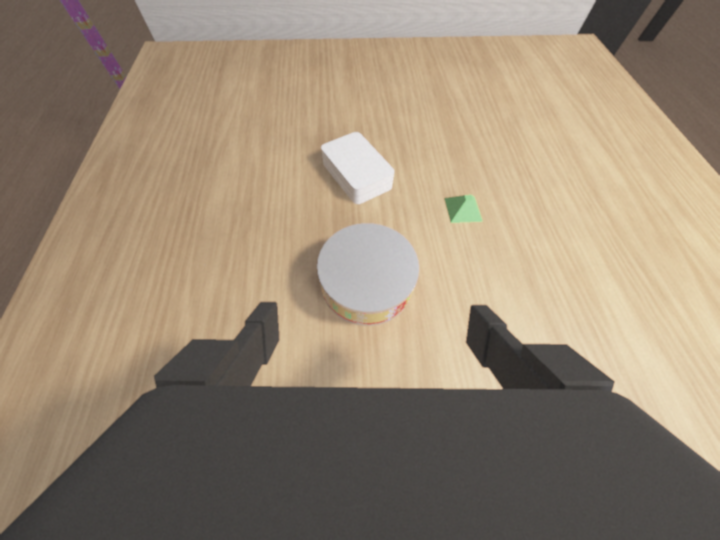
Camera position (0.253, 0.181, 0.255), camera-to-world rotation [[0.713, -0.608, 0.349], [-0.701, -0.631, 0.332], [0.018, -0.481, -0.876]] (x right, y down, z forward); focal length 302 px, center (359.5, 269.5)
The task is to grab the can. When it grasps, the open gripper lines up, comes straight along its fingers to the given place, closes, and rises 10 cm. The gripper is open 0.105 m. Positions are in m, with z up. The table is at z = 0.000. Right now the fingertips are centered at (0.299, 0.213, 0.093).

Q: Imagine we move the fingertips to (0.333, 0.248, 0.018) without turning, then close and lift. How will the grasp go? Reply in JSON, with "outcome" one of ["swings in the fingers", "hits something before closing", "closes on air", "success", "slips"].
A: {"outcome": "success"}

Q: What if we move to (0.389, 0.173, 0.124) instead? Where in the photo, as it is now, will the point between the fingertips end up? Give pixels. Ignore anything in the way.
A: (550, 241)

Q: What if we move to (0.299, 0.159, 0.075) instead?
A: (442, 401)

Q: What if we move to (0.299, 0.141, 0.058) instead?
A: (458, 428)

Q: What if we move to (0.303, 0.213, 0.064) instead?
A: (374, 334)

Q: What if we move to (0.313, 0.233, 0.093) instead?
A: (365, 284)

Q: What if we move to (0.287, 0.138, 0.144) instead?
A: (526, 459)

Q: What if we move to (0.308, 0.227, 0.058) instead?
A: (364, 318)
